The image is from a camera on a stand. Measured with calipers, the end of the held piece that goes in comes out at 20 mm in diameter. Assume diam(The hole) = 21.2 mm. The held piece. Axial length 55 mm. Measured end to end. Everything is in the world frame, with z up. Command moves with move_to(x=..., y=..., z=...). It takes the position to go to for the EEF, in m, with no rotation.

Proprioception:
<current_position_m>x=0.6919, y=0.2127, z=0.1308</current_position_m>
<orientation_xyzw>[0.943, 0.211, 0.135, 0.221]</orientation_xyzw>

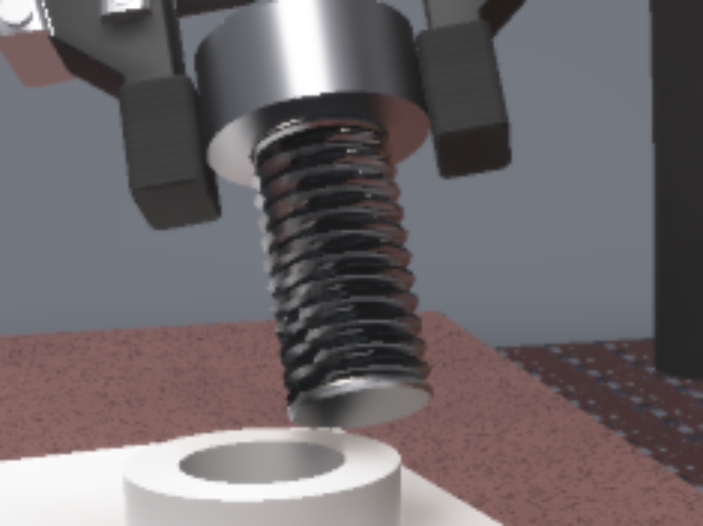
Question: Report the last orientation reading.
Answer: [0.943, 0.211, 0.135, 0.221]

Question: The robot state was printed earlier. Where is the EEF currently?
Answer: x=0.6919, y=0.2127, z=0.1308

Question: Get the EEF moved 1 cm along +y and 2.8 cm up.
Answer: move_to(x=0.6919, y=0.2227, z=0.1588)
